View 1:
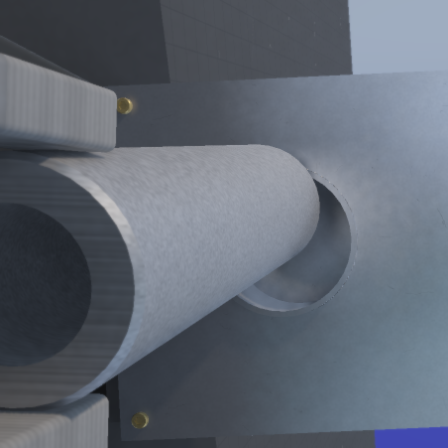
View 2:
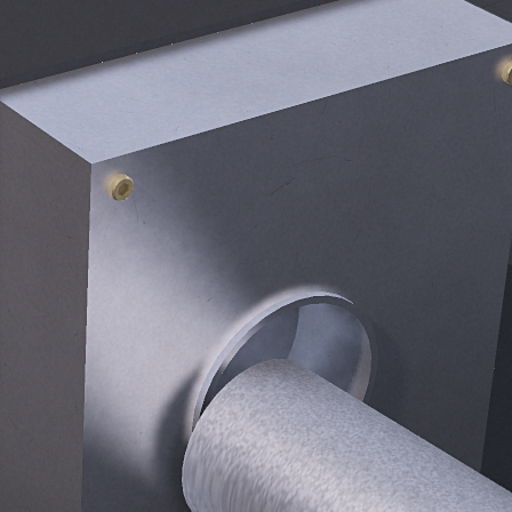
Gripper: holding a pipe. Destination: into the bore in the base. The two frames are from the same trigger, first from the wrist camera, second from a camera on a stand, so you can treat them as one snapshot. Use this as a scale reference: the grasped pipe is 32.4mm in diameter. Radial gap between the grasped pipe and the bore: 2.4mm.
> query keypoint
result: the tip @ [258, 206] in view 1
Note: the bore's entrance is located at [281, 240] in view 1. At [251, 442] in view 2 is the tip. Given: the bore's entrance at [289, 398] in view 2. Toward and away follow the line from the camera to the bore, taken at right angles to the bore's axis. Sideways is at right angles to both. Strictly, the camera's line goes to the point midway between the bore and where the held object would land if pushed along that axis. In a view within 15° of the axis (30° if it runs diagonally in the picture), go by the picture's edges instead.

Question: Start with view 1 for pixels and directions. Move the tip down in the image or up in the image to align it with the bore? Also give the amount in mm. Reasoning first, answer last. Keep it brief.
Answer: Tip at [258, 206], bore at [281, 240]
Gap along the axis ≈ 1.6 mm
Pushed straight in, it lands at [259, 206]
Its miss has a component of 34.3 px up in the image
Scale that way ≈ 3.79 px/mm
Offset = 34.3 / 3.79 = 9.1 mm
So: down, 9.1 mm
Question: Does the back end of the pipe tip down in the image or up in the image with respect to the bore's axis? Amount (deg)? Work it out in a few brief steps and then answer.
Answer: Tip at [258, 206]
50 mm back along its center line: [195, 226]
If it were straight, that would be at [192, 204]
The difference has a component of 22.0 px down in the image
At about 4.95 px/mm, that's 22.0 / 4.95 = 4.4 mm
Its back end leans asin(4.4 / 50) = 5° that way, so its tip points up in the image
So: down, 5 deg
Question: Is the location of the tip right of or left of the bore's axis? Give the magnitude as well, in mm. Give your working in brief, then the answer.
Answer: Tip at [258, 206], bore at [281, 240]
Gap along the axis ≈ 1.6 mm
Pushed straight in, it lands at [259, 206]
Its miss has a component of 21.1 px left
Scale that way ≈ 3.77 px/mm
Offset = 21.1 / 3.77 = 5.6 mm
So: left, 5.6 mm
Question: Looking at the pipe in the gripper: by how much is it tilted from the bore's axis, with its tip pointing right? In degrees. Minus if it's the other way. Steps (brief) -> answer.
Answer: Tip at [258, 206]
50 mm back along its center line: [195, 226]
If it were straight, that would be at [192, 204]
The difference has a component of 2.7 px right
At about 4.93 px/mm, that's 2.7 / 4.93 = 0.5 mm
Its back end leans asin(0.5 / 50) = 1° that way, so its tip points left
So: -1
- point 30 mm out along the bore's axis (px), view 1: [249, 245]
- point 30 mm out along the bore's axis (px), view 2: [403, 483]
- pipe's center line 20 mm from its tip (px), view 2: [332, 495]
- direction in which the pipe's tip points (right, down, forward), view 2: [-0.58, -0.37, 0.73]
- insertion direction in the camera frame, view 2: [-0.51, -0.40, 0.77]
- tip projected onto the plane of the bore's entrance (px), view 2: [245, 437]
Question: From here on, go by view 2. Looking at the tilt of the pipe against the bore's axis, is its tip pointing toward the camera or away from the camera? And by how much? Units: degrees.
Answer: toward, 3 deg
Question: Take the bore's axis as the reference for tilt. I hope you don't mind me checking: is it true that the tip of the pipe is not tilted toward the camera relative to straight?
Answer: No
